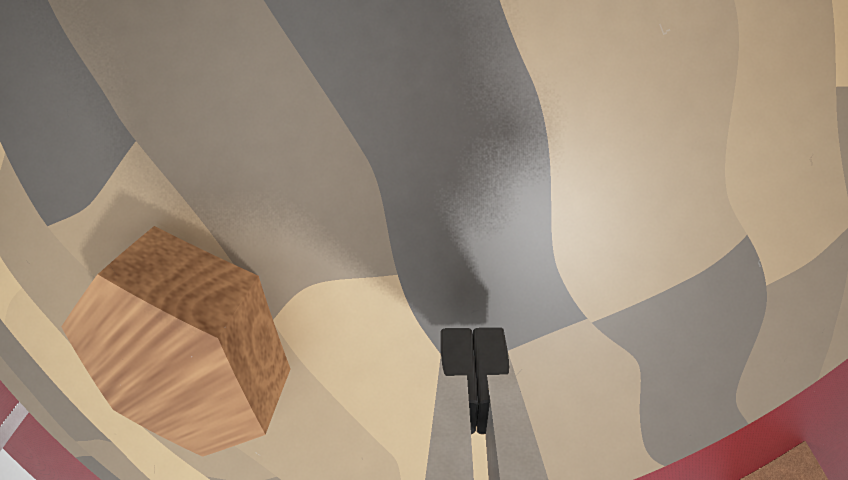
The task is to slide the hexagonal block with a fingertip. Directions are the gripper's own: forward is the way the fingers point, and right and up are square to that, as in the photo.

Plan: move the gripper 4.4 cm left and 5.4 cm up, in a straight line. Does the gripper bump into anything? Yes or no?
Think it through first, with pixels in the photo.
Path of the gripper's tip: (471, 344) to (292, 167)
Height above the table: 1.2 cm to 1.2 cm
Nothing is in the way.
Answer: No
